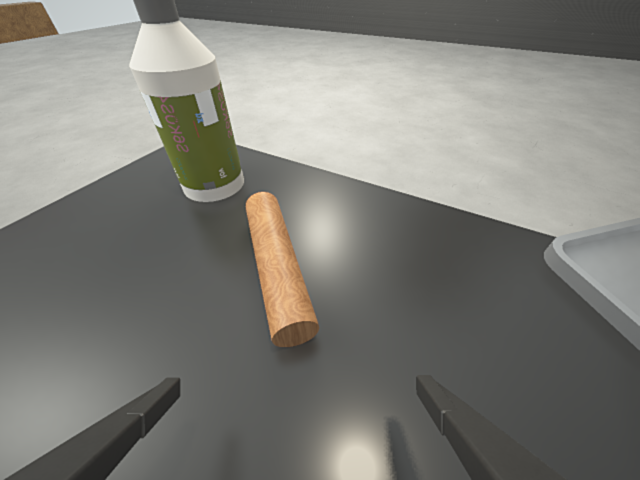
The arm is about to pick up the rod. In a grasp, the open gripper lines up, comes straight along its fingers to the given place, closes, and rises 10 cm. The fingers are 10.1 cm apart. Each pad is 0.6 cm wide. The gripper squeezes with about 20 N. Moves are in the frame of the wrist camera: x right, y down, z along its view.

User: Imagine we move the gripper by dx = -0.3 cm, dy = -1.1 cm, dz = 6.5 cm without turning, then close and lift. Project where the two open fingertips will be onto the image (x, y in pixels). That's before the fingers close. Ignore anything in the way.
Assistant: (225, 319) and (377, 317)

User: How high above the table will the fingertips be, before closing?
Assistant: 1.6 cm

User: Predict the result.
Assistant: It's held firmly, and lifts cleanly.

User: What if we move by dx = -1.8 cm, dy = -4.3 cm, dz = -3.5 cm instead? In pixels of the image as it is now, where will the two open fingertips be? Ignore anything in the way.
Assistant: (63, 305) and (394, 301)

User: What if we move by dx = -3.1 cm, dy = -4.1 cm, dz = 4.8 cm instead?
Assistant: (170, 276) and (337, 274)

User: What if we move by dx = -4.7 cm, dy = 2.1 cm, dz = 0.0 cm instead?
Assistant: (72, 436) and (306, 433)

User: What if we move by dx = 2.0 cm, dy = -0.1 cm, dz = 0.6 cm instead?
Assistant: (233, 376) and (455, 374)

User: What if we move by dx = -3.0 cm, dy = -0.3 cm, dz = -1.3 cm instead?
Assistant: (87, 395) and (350, 393)

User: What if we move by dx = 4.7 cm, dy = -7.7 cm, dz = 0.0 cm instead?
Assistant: (289, 208) and (524, 205)

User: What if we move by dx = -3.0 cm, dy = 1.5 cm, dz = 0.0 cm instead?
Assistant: (112, 421) and (347, 419)
